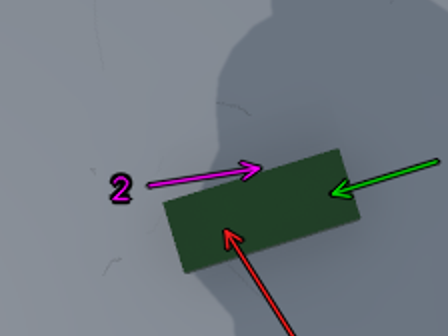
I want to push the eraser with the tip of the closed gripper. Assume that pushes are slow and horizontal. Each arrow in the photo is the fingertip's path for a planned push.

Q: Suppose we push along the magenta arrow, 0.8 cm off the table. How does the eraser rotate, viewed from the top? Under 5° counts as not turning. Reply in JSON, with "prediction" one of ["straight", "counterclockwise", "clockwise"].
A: {"prediction": "straight"}
